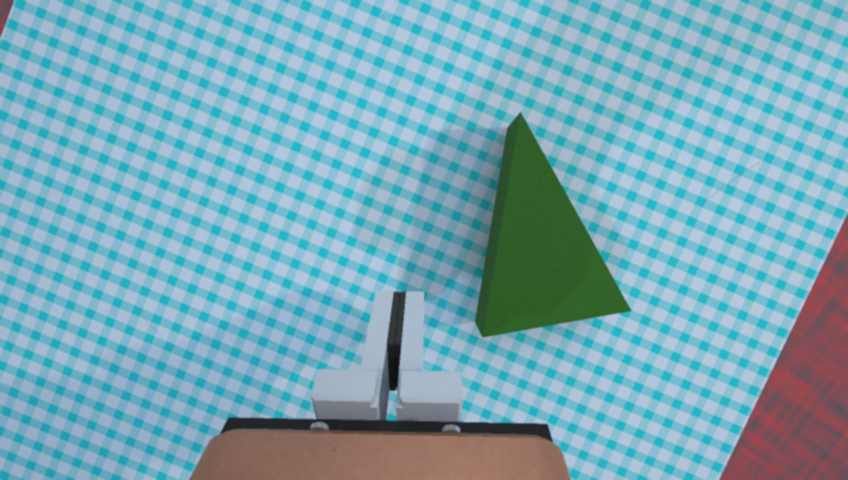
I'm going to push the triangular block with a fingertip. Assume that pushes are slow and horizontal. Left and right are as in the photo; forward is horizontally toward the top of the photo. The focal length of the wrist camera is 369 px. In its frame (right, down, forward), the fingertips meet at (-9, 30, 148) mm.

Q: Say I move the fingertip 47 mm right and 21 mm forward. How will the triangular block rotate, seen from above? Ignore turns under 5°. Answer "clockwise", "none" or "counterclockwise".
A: counterclockwise
